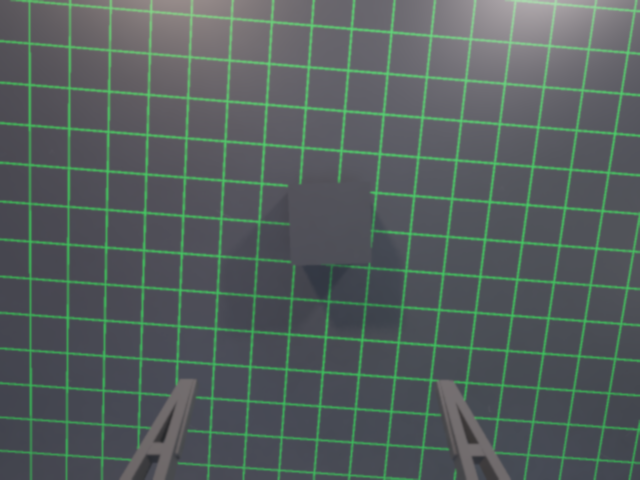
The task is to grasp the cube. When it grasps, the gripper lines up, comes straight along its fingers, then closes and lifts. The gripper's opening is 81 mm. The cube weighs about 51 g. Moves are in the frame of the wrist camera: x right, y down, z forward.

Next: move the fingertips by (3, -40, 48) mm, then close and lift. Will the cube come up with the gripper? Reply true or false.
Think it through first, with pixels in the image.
Open fingertips: (237, 258) and (410, 259)
Their height above the table: 41 mm
Way in: clear.
Between the pads: nothing. They close 2 mm short of it.
Answer: false
